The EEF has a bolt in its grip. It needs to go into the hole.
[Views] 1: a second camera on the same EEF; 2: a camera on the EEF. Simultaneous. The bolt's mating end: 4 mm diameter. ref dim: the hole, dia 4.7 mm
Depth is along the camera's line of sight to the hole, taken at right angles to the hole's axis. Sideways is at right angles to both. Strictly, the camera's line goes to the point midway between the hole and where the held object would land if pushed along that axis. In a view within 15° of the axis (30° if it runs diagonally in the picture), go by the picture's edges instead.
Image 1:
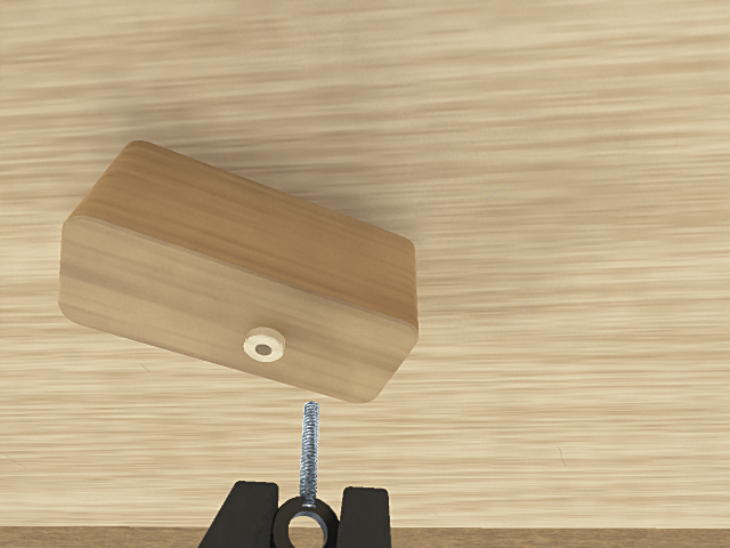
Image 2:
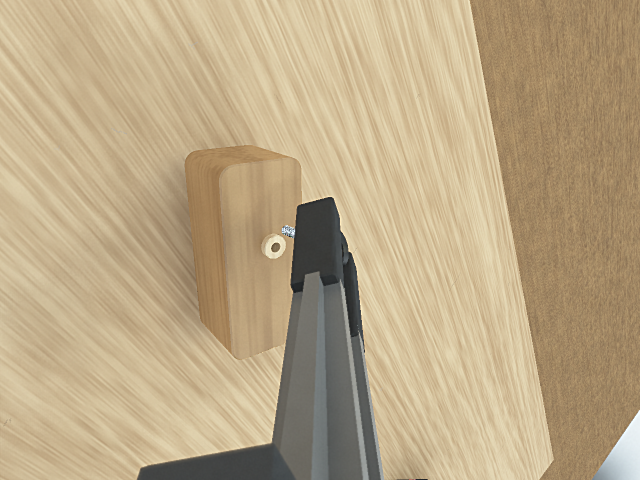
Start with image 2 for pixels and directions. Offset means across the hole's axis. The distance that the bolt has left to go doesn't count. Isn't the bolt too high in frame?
Yes
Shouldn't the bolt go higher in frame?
No
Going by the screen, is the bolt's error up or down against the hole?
The error is up on the screen.
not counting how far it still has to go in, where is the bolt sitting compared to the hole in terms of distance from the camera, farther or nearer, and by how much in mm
nearer, 13 mm
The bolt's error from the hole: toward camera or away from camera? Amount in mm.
Toward camera, 13 mm.
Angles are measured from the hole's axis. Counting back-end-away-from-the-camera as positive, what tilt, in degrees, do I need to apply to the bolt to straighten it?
3 degrees
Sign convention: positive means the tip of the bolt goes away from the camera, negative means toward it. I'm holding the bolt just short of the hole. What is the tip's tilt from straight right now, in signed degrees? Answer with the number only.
3
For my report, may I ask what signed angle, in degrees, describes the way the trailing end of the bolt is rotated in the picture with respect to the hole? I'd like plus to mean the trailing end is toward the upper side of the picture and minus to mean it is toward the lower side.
+4°
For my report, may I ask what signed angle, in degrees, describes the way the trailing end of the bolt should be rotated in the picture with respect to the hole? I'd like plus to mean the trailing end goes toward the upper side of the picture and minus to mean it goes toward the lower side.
-4°
